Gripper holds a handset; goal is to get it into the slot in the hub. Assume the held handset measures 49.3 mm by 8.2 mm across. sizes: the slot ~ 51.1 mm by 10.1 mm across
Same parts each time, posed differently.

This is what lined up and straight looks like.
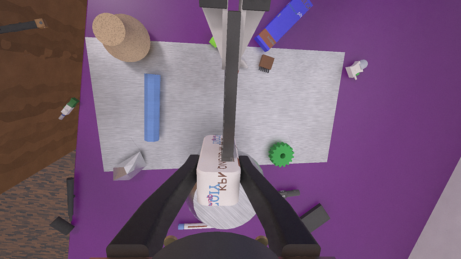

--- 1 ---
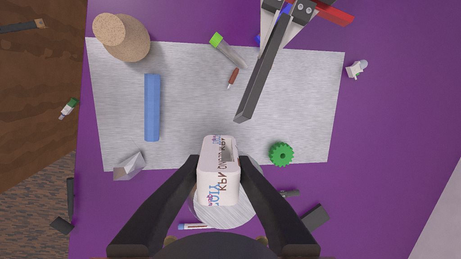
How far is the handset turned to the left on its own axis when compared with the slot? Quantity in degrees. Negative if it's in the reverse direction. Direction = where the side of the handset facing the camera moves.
-1

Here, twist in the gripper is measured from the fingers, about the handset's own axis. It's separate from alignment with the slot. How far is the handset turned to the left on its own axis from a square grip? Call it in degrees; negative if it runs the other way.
-4

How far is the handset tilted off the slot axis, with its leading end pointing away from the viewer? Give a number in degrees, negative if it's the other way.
-25
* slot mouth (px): (227, 148)

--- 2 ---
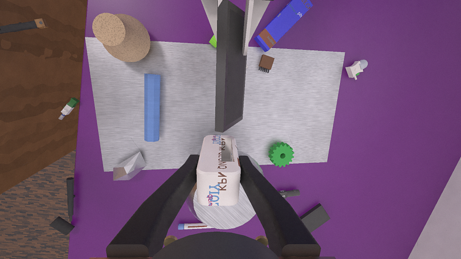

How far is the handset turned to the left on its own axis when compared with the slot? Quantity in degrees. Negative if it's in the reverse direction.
25

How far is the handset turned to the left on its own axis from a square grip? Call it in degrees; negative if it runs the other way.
25

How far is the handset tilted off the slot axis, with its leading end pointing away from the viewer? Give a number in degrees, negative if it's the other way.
0
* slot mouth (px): (227, 148)

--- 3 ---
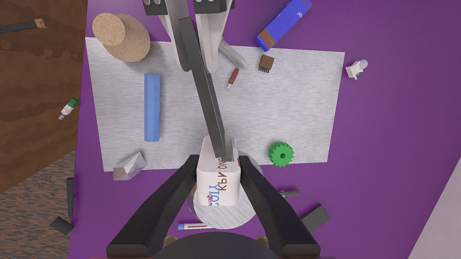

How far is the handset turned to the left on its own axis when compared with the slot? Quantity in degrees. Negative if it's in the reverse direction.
1

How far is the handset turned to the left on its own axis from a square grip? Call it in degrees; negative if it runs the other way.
-22

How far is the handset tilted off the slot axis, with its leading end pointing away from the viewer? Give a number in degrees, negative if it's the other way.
1
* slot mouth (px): (227, 148)

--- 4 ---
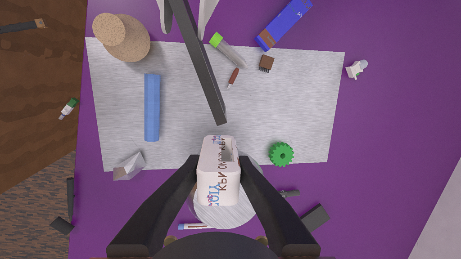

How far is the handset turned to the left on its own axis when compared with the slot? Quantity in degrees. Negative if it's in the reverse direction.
0

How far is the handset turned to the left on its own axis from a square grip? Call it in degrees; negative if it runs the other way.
-1

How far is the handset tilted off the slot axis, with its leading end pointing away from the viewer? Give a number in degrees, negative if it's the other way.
2
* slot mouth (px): (227, 148)

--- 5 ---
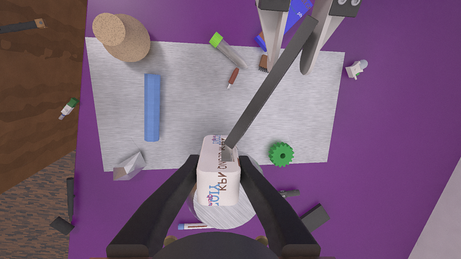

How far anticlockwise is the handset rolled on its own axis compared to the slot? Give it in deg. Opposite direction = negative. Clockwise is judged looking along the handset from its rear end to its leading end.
-18

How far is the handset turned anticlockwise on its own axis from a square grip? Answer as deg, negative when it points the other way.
-18

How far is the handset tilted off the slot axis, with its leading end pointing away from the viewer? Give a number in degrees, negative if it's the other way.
-1
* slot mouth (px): (227, 148)

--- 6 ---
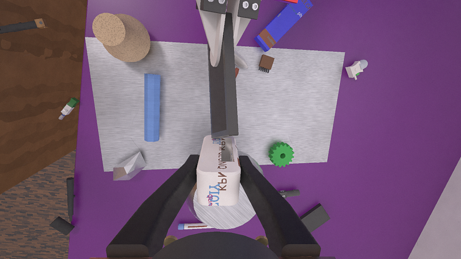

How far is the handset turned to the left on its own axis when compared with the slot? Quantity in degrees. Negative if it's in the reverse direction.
-19

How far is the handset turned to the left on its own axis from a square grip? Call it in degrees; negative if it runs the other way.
0

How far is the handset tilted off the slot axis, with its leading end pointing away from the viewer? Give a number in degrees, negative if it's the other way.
-23
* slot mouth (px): (227, 148)

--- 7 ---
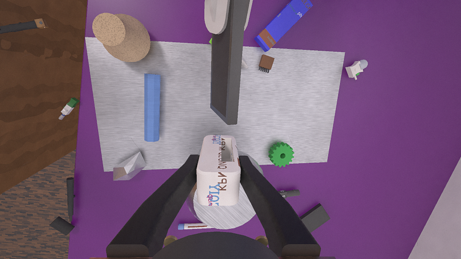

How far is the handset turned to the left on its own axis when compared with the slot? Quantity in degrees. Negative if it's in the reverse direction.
-18

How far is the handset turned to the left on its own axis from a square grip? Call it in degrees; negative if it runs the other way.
24

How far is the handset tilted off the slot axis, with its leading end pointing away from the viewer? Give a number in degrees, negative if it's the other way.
2
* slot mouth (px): (227, 148)
